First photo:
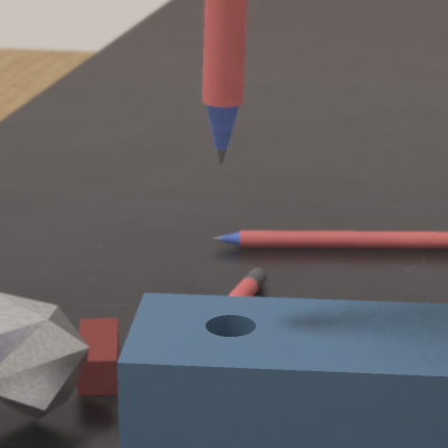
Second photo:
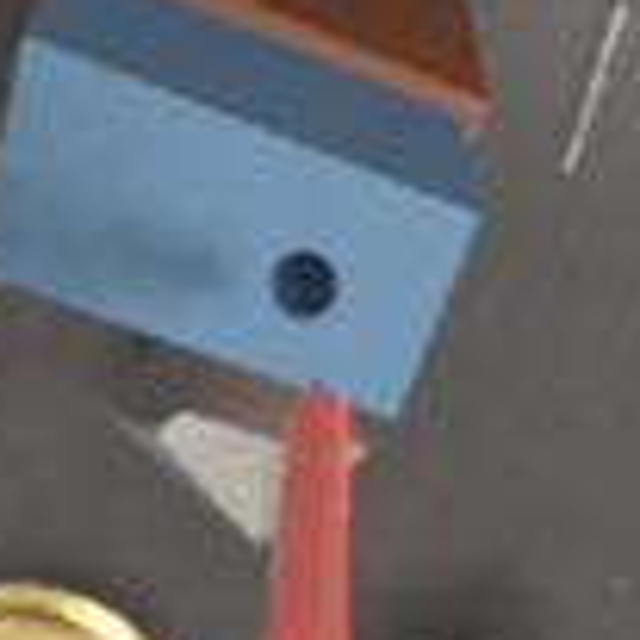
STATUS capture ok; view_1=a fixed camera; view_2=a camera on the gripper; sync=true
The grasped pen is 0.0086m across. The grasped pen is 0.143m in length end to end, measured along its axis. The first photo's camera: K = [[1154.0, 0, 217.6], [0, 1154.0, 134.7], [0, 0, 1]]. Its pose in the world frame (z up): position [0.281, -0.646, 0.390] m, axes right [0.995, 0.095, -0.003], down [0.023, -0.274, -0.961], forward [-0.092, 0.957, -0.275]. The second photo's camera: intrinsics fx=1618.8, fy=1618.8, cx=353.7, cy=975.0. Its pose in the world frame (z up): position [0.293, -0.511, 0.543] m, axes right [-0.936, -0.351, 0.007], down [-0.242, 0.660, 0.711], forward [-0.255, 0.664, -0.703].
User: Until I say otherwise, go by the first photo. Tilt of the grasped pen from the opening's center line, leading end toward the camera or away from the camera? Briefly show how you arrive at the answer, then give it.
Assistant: Leading end at [220, 163]
30 mm back along its center line: [225, 28]
If it were straight, that would be at [220, 25]
The difference has a component of 2.1 px toward the camera
At about 0.89 px/mm, that's 2.1 / 0.89 = 2.4 mm
Its rear end leans asin(2.4 / 30) = 5° that way, so its leading end points away from the camera
So: away

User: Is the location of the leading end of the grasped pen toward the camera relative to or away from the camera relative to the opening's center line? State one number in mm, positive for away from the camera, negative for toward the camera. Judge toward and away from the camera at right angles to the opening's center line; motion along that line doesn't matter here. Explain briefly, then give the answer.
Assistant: The first photo: leading end at [220, 163], opening at [230, 325]
The second photo: leading end at [319, 380], opening at [304, 285]
Let g be the gap along the axis, d the offset away from the first photo's camera, and s the offset to the right in the first photo
s ≈ -2.2 mm
In the first photo it looks 34.6 mm out along the axis: 0.9 g + 0.43 d = 34.6
In the second photo it looks 12.7 mm out along the axis: 0.38 g + 0.9 d - 0.2 s = 12.7
Solving: g = 40.0 mm, d = -3.3 mm
So: -3.3

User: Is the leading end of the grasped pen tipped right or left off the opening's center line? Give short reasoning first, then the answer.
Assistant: Leading end at [220, 163]
30 mm back along its center line: [225, 28]
If it were straight, that would be at [220, 25]
The difference has a component of 4.9 px right
At about 4.82 px/mm, that's 4.9 / 4.82 = 1.0 mm
Its rear end leans asin(1.0 / 30) = 2° that way, so its leading end points left
So: left
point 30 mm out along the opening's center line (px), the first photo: [230, 201]
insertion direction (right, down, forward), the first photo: [0.00, 0.96, 0.28]
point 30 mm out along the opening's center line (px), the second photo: [301, 367]
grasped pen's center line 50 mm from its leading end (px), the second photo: [311, 532]
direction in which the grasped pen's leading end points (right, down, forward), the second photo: [0.01, -0.65, 0.76]
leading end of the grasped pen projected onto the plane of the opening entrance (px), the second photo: [321, 270]
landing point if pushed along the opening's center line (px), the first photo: [221, 331]
